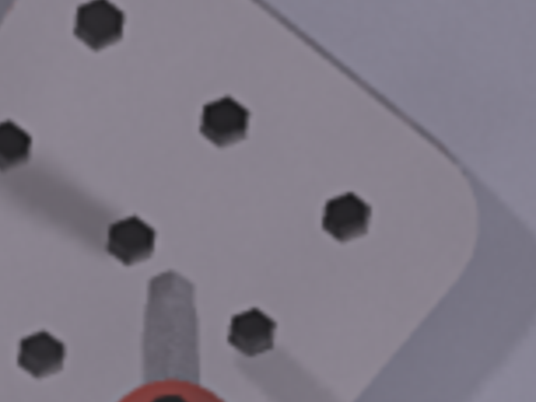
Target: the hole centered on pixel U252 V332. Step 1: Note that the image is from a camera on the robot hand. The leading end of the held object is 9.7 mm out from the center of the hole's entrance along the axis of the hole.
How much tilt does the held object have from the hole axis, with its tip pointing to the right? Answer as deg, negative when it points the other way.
0
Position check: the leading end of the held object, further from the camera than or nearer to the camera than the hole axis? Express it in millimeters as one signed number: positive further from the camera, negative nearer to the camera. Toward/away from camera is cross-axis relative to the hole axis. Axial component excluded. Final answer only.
-8.3
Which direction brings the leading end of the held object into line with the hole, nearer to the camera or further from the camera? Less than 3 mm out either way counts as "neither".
further
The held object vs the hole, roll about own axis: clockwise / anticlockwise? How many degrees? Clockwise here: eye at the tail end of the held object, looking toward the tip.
anticlockwise, 2 degrees
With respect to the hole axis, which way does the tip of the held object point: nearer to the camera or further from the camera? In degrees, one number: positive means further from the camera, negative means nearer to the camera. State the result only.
0
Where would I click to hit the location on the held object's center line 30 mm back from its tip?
[170, 370]
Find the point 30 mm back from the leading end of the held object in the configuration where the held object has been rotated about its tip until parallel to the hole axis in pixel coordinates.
[170, 370]
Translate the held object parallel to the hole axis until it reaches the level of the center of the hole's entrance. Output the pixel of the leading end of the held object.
[169, 271]
